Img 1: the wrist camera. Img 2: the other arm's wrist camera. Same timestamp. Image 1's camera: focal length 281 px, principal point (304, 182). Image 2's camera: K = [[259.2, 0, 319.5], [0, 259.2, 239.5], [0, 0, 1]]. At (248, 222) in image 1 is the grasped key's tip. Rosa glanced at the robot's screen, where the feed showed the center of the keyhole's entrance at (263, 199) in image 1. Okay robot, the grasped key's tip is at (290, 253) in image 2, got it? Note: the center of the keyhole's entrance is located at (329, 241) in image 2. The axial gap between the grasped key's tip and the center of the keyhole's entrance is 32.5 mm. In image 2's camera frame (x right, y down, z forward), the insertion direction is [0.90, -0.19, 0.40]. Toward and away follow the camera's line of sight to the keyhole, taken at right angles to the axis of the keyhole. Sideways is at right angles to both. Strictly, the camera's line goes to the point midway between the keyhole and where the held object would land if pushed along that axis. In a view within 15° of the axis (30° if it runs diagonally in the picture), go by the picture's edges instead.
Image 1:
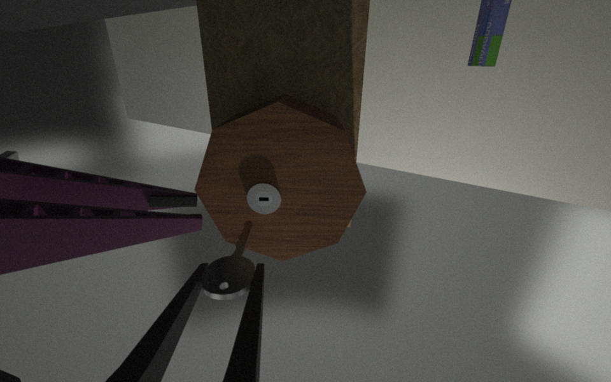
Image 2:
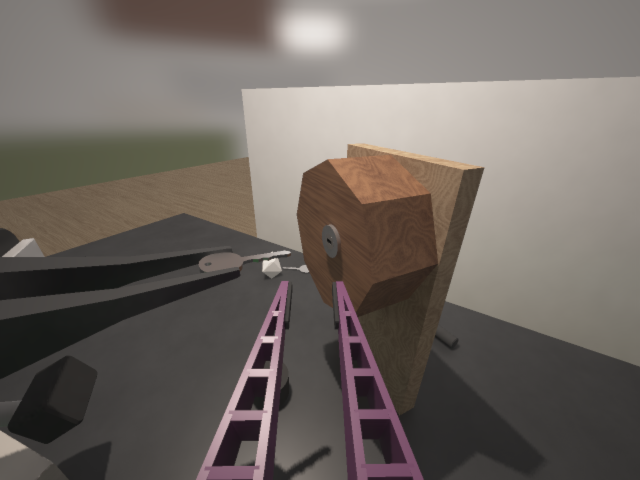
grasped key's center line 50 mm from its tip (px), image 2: (211, 266)
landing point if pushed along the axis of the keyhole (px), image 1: (257, 198)
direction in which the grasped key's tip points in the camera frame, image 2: [0.88, -0.12, 0.45]
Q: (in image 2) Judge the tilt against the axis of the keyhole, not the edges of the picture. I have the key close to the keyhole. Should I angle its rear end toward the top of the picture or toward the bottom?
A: Bottom
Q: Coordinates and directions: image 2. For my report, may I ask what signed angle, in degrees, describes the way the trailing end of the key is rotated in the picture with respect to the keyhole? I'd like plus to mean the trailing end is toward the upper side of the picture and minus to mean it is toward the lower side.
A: +3.2°
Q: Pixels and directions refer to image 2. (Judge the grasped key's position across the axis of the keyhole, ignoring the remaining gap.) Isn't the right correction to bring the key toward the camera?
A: No
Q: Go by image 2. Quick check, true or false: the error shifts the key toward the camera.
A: True
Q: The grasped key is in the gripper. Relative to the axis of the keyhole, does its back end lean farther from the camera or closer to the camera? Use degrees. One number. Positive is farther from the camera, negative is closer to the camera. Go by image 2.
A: -3.6
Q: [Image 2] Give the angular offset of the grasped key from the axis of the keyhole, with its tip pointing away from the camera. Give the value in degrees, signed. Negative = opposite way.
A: 3.6
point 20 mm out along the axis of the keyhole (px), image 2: (304, 246)
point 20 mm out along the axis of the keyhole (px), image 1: (259, 212)
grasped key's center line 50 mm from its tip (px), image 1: (225, 285)
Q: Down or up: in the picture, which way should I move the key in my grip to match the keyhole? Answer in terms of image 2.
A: up
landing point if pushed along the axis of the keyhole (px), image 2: (332, 244)
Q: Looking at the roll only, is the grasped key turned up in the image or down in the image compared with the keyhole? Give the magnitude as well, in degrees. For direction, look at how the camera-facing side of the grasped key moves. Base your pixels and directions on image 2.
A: Hard to tell from this view: somewhere between 22.0° up and 7.0° down. I'd look again from closer, or from another side.
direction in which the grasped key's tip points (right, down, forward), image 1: [0.04, -0.46, 0.89]
